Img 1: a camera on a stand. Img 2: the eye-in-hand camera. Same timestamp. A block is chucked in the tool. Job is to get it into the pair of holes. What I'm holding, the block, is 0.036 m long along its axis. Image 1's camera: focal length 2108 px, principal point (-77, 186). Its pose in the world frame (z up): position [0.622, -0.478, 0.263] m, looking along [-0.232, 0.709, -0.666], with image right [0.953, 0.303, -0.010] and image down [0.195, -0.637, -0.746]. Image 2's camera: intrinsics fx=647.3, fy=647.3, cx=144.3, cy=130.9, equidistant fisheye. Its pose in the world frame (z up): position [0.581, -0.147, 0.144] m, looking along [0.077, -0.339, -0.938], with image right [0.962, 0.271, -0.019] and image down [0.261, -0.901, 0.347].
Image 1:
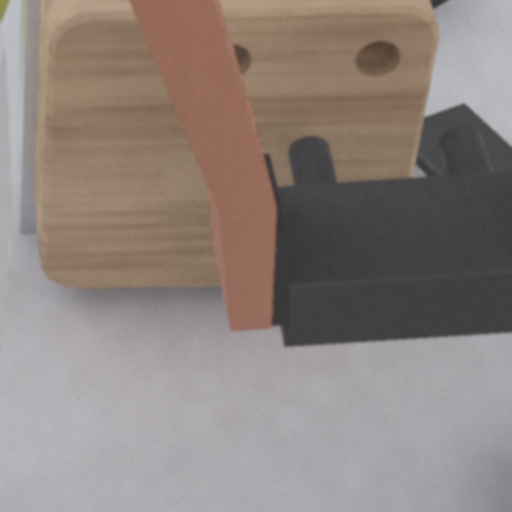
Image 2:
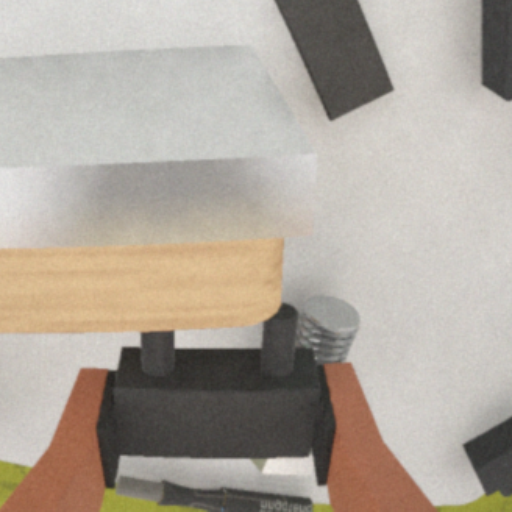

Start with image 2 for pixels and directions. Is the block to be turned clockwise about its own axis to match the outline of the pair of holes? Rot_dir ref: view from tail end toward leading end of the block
yes
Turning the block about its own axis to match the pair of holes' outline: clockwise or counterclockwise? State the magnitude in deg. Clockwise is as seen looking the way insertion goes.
clockwise, 4.3°
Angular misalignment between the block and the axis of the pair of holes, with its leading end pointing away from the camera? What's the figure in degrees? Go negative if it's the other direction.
-1.3
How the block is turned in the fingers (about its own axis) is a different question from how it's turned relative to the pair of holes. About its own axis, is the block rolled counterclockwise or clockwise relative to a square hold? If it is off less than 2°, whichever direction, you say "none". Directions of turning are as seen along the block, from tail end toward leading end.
none
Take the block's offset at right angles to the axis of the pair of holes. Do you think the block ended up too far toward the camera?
No
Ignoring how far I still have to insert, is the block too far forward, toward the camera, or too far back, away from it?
It's too far back.
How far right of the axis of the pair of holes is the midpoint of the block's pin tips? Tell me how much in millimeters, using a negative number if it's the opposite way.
12.0
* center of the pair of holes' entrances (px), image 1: (303, 60)
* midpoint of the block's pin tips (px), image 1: (383, 143)
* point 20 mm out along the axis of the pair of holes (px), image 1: (324, 142)
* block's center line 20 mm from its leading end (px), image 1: (405, 231)
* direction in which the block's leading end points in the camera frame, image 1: [-0.01, -0.68, 0.73]
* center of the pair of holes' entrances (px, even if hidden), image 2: (151, 298)
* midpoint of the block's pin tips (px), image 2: (219, 311)
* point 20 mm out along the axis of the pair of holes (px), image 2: (156, 385)
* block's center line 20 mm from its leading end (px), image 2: (216, 386)
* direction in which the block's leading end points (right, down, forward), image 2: [-0.04, -0.93, -0.37]
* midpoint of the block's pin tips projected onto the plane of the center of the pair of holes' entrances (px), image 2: (219, 266)
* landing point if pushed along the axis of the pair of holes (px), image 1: (372, 103)
